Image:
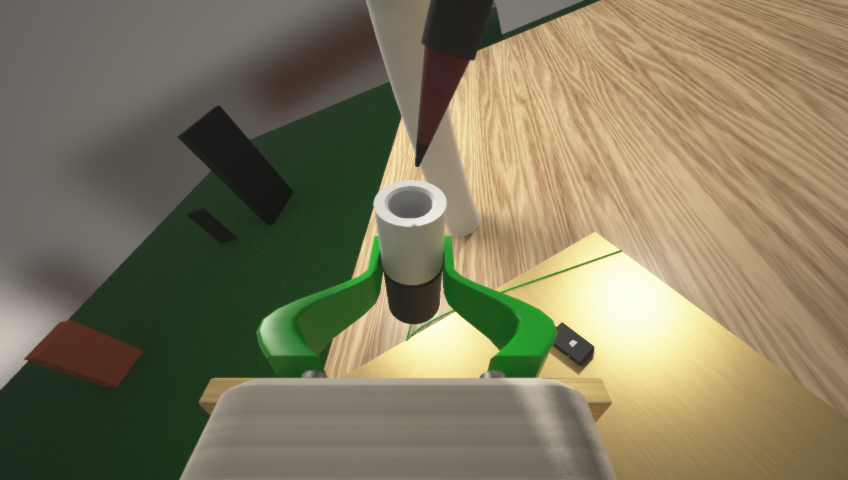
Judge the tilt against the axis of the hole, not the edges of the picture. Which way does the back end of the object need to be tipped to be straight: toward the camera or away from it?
The back end needs to be tipped toward the camera.

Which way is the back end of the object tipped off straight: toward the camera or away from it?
The back end is tipped away from the camera.

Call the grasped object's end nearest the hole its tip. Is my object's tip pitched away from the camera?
No.

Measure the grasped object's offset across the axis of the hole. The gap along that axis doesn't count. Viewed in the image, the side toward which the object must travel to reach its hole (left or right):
Left

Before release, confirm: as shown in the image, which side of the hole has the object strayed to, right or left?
Right

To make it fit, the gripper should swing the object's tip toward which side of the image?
Right

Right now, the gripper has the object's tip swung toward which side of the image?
Left

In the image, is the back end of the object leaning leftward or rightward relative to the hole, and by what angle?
Rightward, 15°
